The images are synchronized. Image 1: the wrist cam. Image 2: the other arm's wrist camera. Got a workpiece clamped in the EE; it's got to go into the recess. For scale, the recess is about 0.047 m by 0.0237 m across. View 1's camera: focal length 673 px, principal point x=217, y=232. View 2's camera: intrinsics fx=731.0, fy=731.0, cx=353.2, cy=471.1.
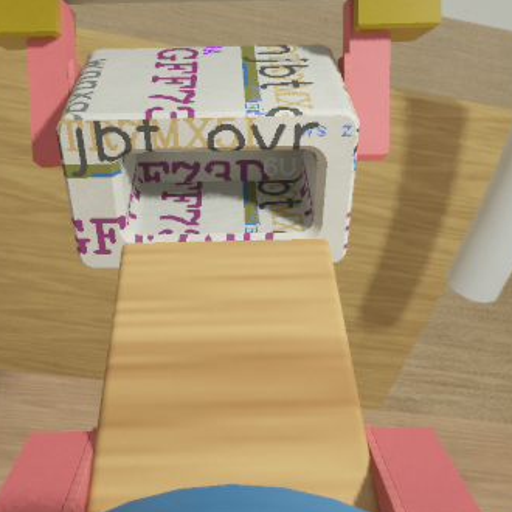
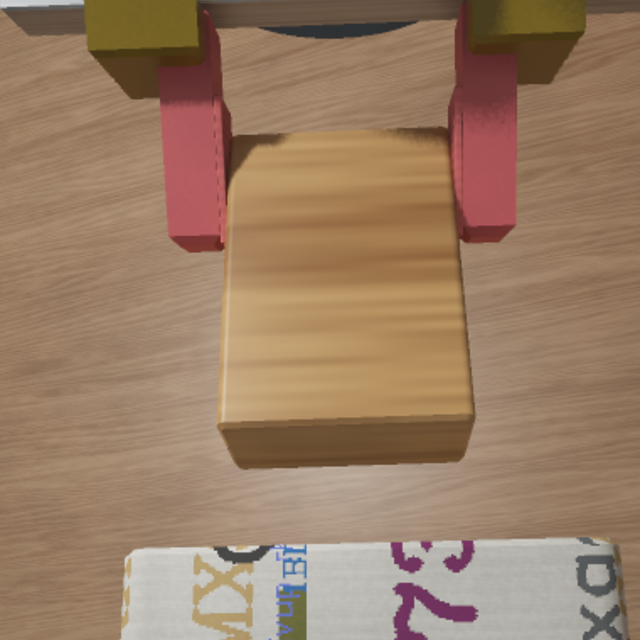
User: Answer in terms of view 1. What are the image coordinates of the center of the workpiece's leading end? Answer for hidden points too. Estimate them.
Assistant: x=225, y=272
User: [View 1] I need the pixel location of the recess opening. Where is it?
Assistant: x=219, y=198
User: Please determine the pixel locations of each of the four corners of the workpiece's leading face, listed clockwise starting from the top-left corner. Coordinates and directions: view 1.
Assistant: x=125, y=243, x=324, y=238, x=317, y=299, x=135, y=303
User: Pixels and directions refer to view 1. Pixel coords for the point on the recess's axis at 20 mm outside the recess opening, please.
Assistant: x=219, y=246
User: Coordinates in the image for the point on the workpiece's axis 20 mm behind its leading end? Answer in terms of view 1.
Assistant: x=227, y=344
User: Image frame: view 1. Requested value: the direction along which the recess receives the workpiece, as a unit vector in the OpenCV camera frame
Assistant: [0.00, -0.57, 0.82]
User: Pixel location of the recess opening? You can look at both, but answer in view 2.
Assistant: x=356, y=561
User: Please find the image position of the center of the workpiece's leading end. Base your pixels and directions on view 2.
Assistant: x=347, y=446
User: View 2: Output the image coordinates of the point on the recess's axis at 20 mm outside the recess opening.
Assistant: x=354, y=444
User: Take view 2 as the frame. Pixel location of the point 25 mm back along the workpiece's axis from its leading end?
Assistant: x=345, y=327
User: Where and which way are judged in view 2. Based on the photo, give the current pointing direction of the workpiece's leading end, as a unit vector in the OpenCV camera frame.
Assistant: [0.02, 0.93, -0.36]
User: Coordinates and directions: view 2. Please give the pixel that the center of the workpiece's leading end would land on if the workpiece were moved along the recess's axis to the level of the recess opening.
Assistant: x=350, y=565
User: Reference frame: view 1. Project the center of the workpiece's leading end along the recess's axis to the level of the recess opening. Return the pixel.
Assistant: x=225, y=218
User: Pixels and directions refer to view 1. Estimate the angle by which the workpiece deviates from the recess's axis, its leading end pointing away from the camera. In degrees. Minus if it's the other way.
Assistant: -7
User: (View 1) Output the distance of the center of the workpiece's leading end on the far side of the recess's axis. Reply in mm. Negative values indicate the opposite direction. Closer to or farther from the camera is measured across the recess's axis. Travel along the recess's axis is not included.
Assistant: 6.0
